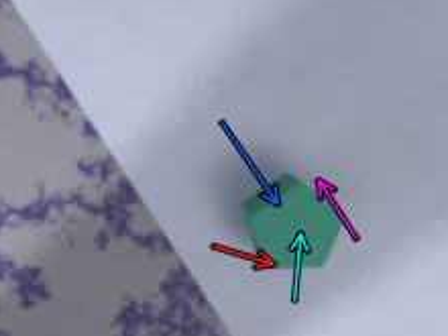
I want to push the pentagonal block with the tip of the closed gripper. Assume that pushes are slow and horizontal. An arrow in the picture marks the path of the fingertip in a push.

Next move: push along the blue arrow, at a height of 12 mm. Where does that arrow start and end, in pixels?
From (222, 122) to (277, 203)

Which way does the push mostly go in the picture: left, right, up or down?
down

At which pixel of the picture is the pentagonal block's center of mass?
(290, 223)

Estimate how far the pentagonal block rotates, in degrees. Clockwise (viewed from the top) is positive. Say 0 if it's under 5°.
0
